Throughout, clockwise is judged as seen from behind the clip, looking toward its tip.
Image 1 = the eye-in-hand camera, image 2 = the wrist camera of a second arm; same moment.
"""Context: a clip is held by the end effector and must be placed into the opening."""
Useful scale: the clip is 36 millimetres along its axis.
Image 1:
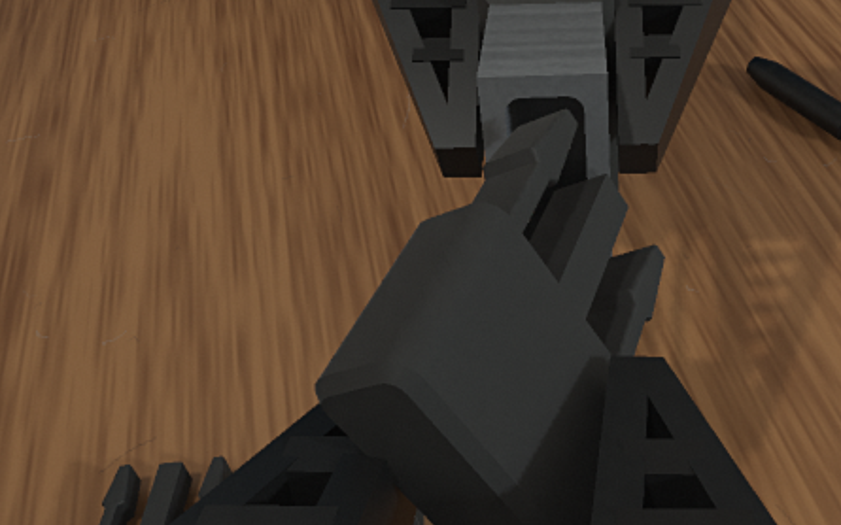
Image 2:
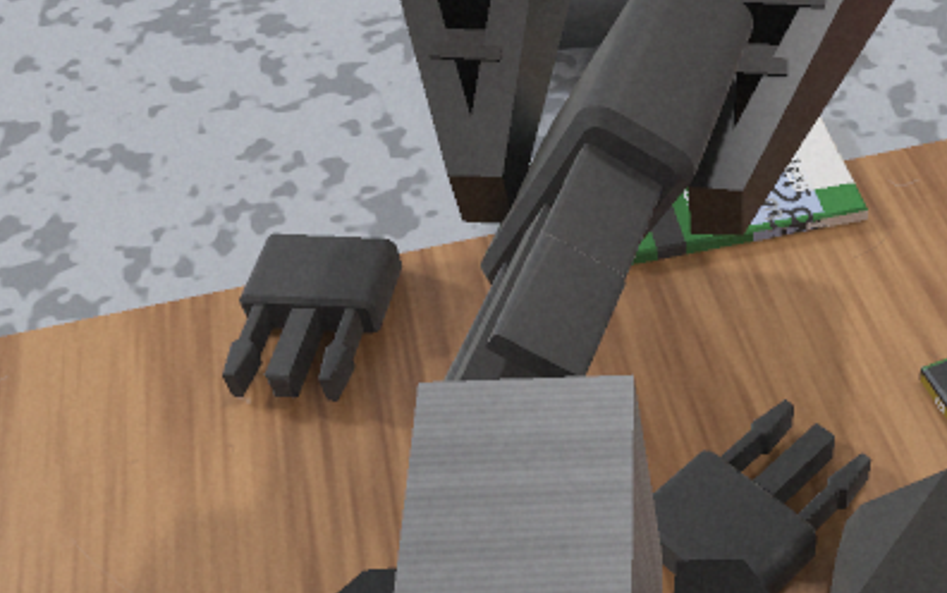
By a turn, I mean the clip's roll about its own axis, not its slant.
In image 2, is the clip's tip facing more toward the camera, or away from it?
Toward

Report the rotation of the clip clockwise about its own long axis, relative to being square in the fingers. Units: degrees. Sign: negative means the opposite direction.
-29
